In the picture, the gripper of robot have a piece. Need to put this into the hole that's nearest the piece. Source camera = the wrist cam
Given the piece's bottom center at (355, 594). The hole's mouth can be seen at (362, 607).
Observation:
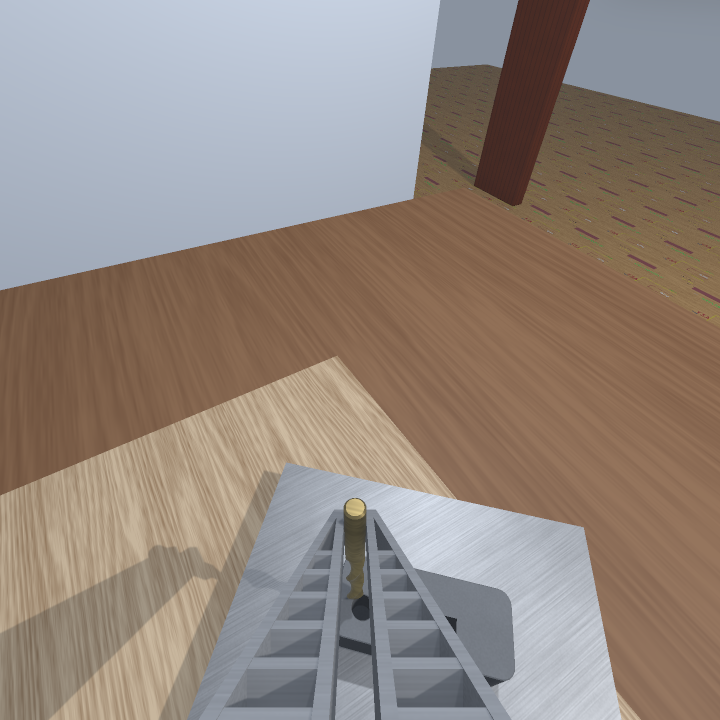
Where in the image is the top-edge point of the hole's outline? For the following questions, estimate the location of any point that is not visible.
(362, 594)
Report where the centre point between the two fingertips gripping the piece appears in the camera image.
(355, 523)
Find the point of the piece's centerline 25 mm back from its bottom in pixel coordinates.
(355, 568)
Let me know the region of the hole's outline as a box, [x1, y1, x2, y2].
[351, 594, 373, 620]
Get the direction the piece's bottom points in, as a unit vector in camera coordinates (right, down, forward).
[0.00, 0.77, 0.63]
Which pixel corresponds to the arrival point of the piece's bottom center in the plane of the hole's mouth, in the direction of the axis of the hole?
(354, 596)
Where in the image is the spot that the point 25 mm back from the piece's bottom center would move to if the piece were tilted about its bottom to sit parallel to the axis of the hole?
(357, 575)
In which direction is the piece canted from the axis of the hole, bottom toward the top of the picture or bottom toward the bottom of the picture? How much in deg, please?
down, 6°
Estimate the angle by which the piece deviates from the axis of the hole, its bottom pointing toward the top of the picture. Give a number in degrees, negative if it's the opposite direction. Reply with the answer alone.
-6
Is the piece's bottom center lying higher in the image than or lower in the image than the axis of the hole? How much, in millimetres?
higher, 3.8 mm
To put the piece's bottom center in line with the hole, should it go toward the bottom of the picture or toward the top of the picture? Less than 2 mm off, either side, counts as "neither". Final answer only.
down
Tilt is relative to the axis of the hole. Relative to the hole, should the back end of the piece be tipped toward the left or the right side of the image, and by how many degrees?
Toward the right side, 2 degrees
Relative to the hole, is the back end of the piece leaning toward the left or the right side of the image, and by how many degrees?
Toward the left side, 2 degrees
